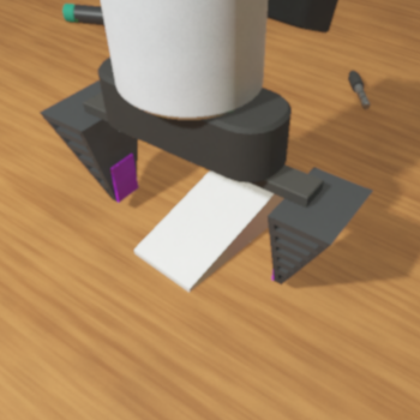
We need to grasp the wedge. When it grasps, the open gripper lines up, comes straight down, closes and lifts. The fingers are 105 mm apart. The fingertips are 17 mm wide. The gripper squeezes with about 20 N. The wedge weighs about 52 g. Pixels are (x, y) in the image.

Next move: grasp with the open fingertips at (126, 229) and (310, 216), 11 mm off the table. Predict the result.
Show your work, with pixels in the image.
Way in: clear.
The fingers overlap it by 13 mm from their tips.
They meet a corner or a slope.
That's too steep for friction to hold.
Answer: It slips out of the fingers as they lift.
